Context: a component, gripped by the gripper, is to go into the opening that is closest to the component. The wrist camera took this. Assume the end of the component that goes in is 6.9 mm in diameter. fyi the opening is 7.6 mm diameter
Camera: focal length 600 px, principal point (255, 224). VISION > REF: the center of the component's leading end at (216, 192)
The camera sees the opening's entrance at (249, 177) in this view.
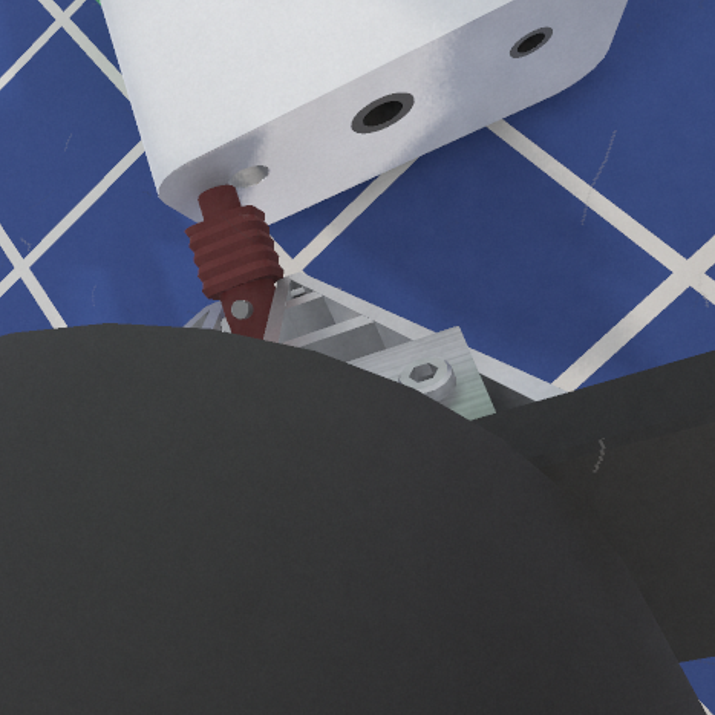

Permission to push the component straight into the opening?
Not yet. Swing the component's tail end 6° to the near side, pivoting on its tip. Shift the component 0.006 m right and 0.001 m to the far side. Then slide it straight in.
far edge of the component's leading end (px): (219, 198)
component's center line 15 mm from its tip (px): (241, 273)
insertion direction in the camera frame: [-0.32, -0.88, 0.36]
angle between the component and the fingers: 58°
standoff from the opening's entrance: 0.001 m
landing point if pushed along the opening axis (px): (214, 186)
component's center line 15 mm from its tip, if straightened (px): (242, 270)
